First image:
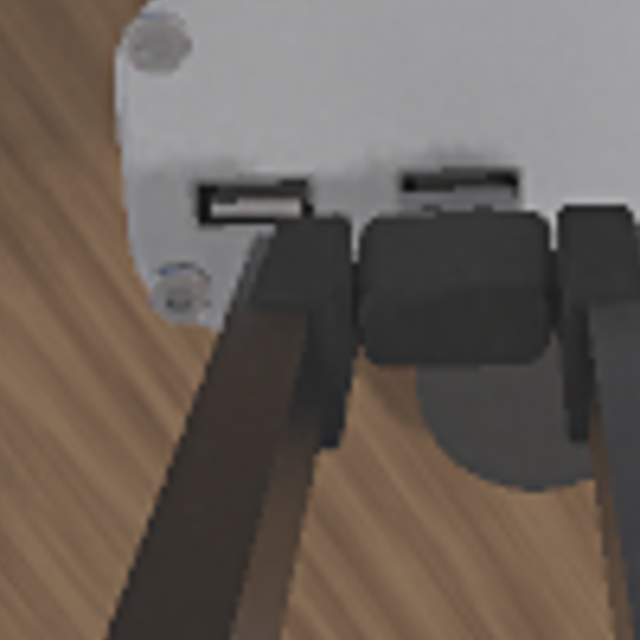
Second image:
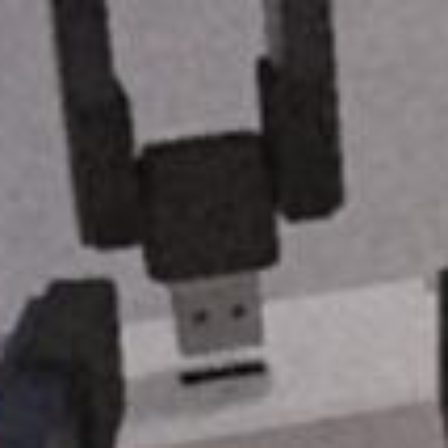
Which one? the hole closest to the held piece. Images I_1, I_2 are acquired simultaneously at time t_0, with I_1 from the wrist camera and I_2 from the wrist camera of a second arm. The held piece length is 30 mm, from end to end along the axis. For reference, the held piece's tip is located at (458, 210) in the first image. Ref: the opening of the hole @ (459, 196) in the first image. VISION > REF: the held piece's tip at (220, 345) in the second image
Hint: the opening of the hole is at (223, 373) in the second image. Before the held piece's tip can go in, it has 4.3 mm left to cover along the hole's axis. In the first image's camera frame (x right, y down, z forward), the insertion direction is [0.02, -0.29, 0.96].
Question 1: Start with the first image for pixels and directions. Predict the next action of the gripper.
It's lined up and straight, so push it straight in.
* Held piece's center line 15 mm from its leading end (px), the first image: (456, 264)
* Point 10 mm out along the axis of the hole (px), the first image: (457, 229)
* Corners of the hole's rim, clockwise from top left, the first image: (399, 176), (517, 173), (518, 216), (401, 220)
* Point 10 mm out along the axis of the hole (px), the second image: (216, 308)
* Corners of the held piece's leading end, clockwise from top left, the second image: (175, 345), (258, 332), (265, 345), (180, 359)
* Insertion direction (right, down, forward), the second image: [0.08, 0.94, 0.34]
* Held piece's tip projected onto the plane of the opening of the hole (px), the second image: (223, 373)
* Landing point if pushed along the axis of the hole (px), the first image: (459, 196)
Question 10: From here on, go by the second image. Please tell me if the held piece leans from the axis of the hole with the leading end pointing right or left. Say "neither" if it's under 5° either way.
neither
